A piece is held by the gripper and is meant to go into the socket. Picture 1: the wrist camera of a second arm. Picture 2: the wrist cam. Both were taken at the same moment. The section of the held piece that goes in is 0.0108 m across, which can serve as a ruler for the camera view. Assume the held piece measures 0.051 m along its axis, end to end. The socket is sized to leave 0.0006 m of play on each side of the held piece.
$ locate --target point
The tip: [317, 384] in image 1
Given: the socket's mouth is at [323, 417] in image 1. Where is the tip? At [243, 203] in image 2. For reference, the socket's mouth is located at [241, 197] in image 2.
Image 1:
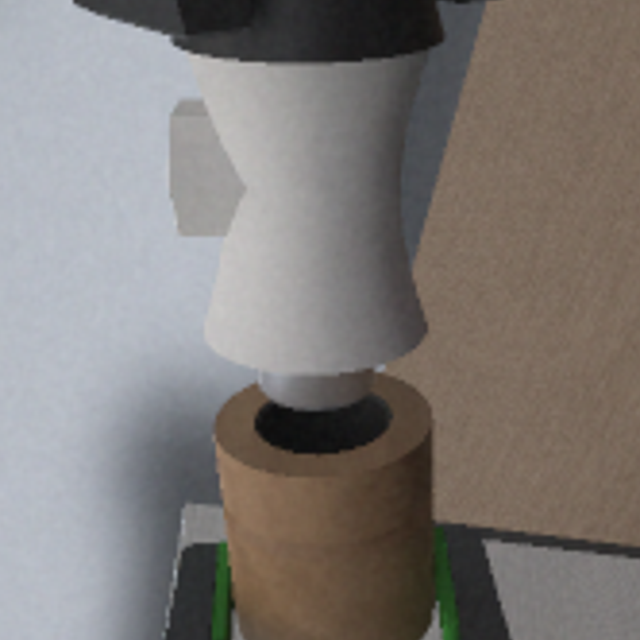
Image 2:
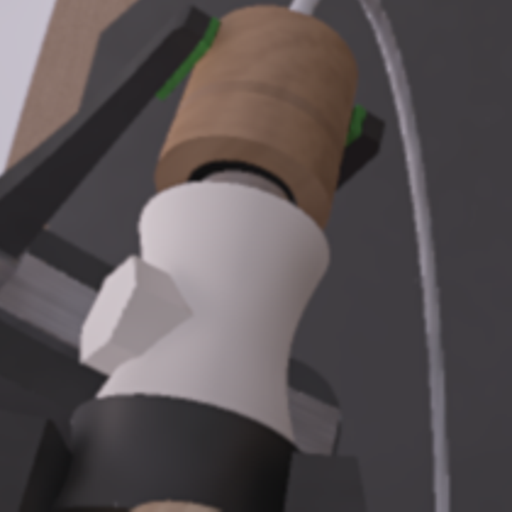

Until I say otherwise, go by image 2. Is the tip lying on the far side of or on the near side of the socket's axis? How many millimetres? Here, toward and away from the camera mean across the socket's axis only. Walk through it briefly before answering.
Image 2: tip at [243, 203], socket at [241, 197]
Image 1: tip at [317, 384], socket at [323, 417]
Let g be the gap along the axis, d the offset away from image 2's camera, and s the offset to the right in image 2
s ≈ 0.4 mm
In image 2 it looks 0.5 mm out along the axis: 0.78 g + 0.62 d = 0.5
In image 1 it looks 3.1 mm out along the axis: 0.87 g - 0.47 d + 0.16 s = 3.1
Solving: g = 2.3 mm, d = -2.1 mm
Answer: Near side, 2.1 mm

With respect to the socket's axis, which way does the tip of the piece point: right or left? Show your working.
Tip at [243, 203]
30 mm back along its center line: [190, 443]
If it were straight, that would be at [175, 441]
The difference has a component of 15.0 px right
At about 11.05 px/mm, that's 15.0 / 11.05 = 1.4 mm
Its back end leans asin(1.4 / 30) = 3° that way, so its tip points left
Answer: Left

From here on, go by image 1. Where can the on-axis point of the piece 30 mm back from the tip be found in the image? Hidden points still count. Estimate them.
[308, 49]

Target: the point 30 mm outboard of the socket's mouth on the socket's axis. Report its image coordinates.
[301, 88]

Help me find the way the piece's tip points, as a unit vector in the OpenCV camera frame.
[0.00, 0.88, 0.47]

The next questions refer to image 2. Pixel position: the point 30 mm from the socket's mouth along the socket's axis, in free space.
[175, 428]

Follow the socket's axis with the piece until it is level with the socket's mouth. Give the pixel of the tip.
[247, 187]

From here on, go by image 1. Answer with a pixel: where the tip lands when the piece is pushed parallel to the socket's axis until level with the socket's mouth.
[318, 406]

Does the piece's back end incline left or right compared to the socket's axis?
Right
